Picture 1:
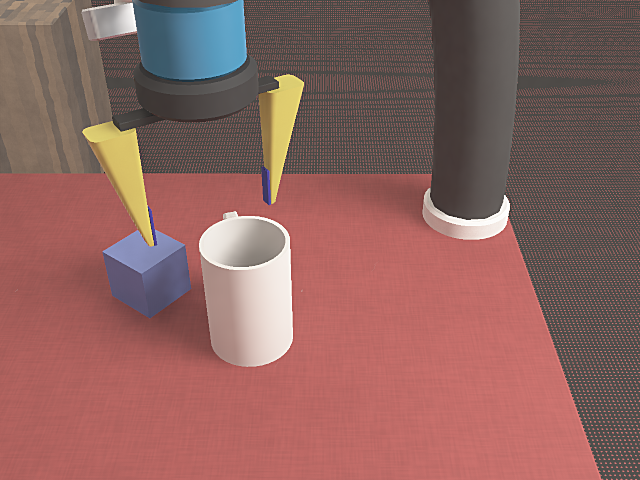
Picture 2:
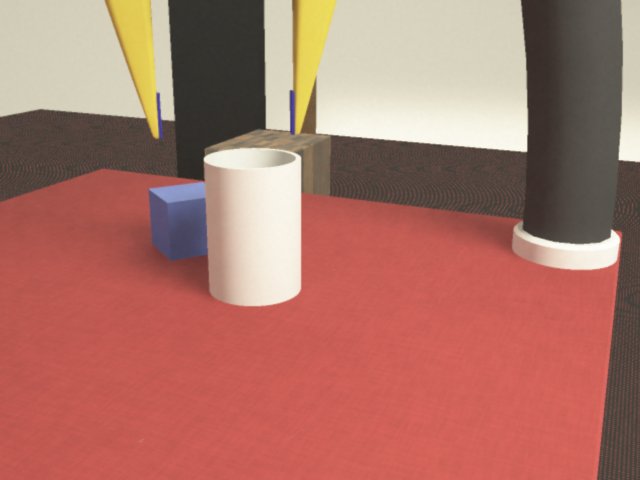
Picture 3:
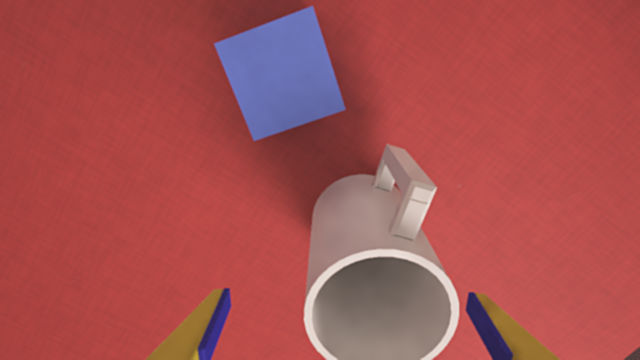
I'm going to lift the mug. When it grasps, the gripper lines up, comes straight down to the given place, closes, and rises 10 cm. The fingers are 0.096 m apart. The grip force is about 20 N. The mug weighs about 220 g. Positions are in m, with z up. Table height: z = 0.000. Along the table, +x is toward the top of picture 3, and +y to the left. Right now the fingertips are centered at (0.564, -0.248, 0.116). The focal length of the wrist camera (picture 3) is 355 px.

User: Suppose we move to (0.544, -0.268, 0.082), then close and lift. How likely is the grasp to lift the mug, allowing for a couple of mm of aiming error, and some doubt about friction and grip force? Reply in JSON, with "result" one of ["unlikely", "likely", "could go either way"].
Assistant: {"result": "likely"}

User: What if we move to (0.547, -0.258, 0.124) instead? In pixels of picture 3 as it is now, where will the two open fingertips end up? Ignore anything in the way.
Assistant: (252, 344) and (491, 348)

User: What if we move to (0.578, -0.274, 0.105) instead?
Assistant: (295, 251) and (521, 254)

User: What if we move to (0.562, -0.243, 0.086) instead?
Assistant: (236, 260) and (432, 263)

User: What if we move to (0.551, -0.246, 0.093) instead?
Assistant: (240, 287) and (438, 290)

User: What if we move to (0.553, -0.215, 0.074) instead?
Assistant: (190, 263) and (370, 266)
